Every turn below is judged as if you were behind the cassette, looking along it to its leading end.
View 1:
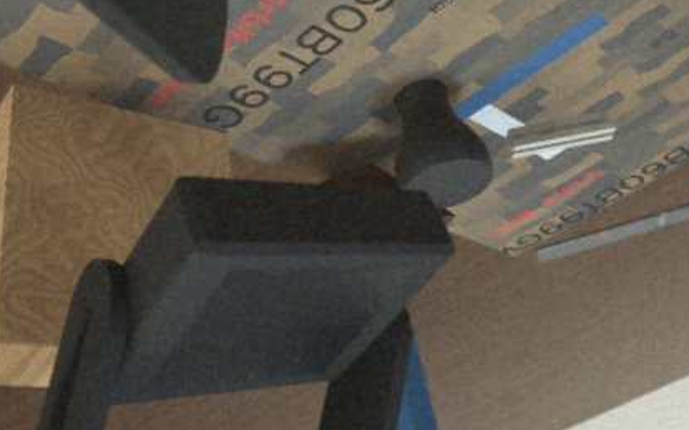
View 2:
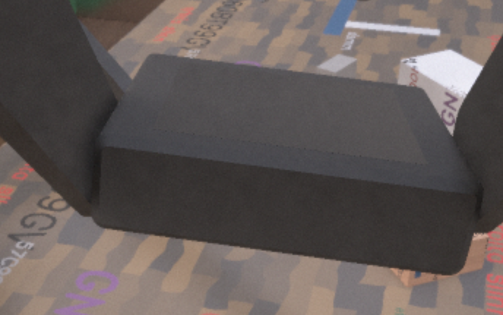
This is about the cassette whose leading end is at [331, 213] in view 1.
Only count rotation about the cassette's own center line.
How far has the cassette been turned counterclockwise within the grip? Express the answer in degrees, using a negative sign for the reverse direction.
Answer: -6.6
